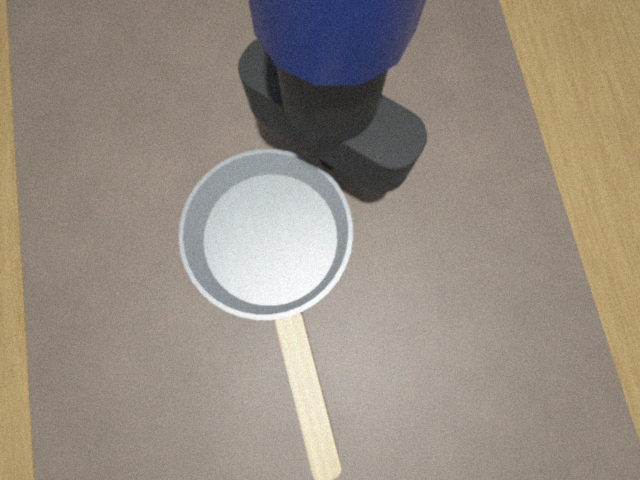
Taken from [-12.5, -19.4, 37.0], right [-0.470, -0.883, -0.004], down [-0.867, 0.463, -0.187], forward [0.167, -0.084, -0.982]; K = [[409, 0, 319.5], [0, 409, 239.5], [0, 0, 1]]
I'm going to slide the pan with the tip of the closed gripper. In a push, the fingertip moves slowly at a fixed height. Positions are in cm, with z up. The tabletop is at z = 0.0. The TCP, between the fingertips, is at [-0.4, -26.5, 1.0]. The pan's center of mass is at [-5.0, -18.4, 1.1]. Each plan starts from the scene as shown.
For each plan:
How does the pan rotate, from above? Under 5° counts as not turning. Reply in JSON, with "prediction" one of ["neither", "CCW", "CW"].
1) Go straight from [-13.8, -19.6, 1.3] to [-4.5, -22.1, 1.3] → {"prediction": "CCW"}
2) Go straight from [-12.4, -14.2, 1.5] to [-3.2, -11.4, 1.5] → {"prediction": "CW"}
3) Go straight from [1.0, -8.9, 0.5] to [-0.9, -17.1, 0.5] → {"prediction": "CW"}
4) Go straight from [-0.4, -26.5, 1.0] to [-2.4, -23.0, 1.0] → {"prediction": "neither"}
